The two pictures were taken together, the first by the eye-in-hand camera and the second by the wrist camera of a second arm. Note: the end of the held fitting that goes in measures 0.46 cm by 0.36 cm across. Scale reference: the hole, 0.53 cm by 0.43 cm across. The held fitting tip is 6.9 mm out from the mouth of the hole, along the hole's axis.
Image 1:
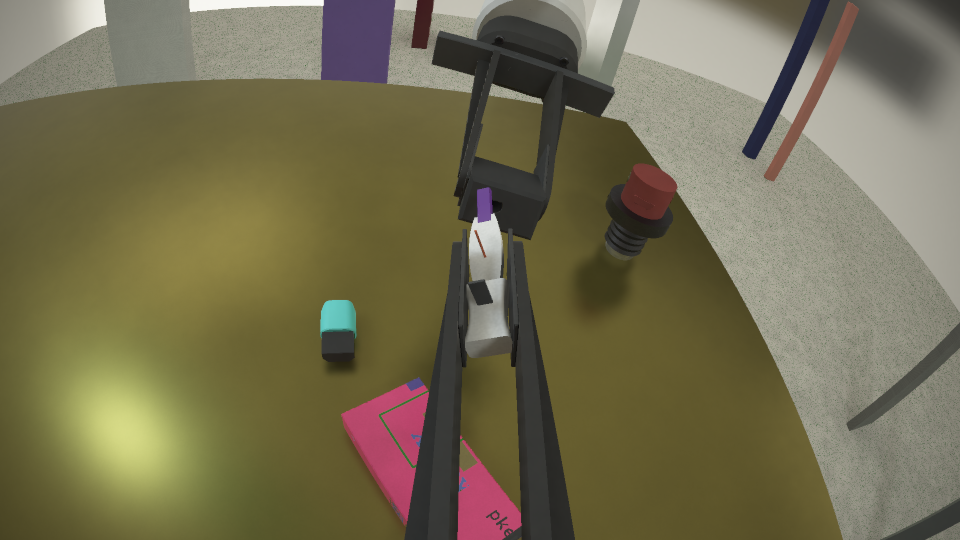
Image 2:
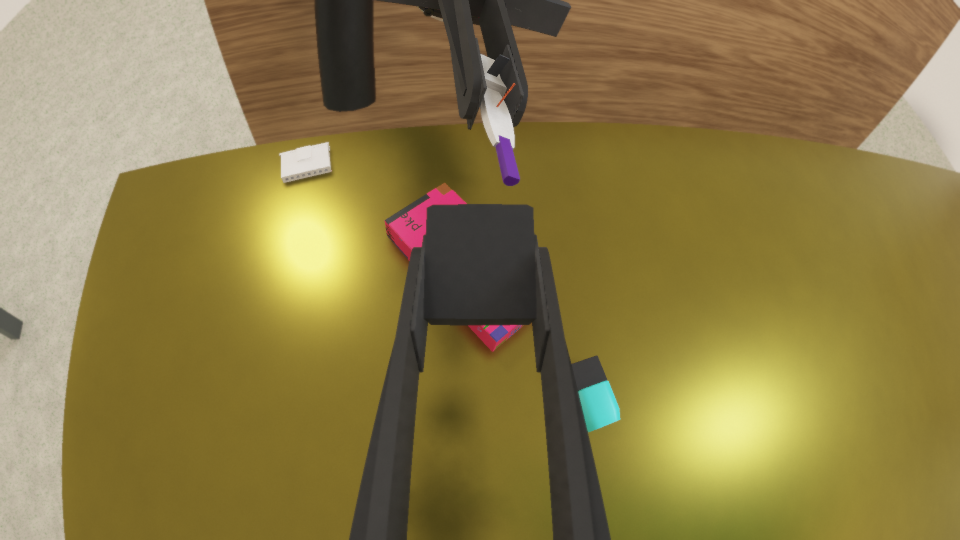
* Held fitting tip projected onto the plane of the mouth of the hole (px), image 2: [512, 204]
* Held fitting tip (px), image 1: [484, 191]
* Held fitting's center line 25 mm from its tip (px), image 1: [486, 245]
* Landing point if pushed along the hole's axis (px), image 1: [484, 185]

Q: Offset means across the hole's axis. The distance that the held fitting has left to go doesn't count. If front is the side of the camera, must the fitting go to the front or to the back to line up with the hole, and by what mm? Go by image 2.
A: To the back, 5.8 mm.

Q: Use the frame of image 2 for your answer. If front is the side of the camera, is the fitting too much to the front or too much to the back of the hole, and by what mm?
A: Too much to the front, 5.8 mm.

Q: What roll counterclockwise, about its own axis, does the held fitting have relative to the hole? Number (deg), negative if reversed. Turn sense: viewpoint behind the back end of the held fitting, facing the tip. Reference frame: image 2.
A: 32

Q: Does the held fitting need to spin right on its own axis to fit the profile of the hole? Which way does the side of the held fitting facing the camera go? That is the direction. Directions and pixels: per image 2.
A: No
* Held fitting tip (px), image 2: [511, 180]

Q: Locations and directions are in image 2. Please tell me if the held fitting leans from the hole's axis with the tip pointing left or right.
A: Right

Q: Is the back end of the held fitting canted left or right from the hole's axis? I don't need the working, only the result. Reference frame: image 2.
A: Left
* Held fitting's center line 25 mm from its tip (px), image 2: [497, 121]
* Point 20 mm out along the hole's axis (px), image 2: [489, 148]
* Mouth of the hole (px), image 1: [494, 205]
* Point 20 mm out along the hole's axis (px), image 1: [495, 228]
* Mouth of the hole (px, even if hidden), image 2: [490, 212]

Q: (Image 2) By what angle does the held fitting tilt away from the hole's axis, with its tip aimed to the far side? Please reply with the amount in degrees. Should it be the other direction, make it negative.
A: -17

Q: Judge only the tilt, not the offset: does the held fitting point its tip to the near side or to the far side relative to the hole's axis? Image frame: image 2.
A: Near side
